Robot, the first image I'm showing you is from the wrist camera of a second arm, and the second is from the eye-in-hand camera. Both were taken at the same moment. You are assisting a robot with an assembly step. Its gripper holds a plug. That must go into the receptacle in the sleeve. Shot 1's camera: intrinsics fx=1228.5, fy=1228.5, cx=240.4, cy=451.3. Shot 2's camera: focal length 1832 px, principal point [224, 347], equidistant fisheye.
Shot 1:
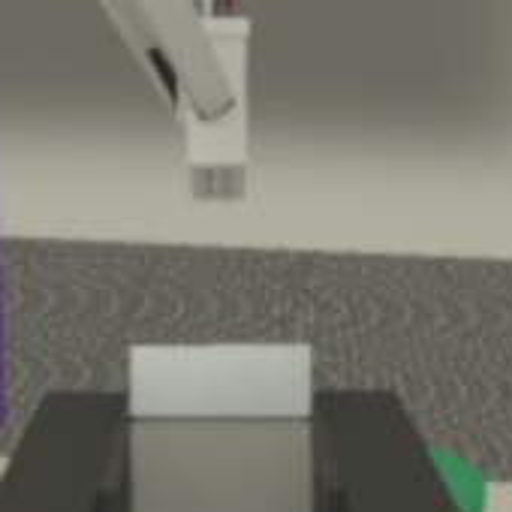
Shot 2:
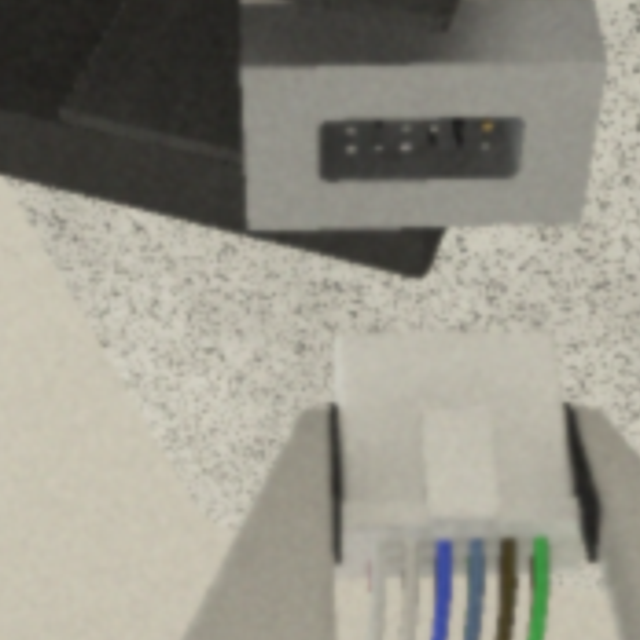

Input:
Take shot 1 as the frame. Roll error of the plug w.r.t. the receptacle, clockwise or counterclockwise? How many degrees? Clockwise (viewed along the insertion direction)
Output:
0°
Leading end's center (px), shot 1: [217, 183]
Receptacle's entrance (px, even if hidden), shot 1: [220, 361]
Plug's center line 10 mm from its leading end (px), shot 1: [217, 110]
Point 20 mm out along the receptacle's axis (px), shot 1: [219, 213]
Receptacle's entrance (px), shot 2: [420, 149]
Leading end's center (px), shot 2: [442, 357]
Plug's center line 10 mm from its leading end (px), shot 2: [451, 456]
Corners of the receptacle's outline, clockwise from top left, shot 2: [318, 120], [526, 116], [518, 178], [318, 182]
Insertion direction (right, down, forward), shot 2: [0.00, -0.79, 0.61]
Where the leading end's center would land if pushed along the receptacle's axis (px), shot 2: [422, 148]
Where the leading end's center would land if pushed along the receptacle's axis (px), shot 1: [218, 361]
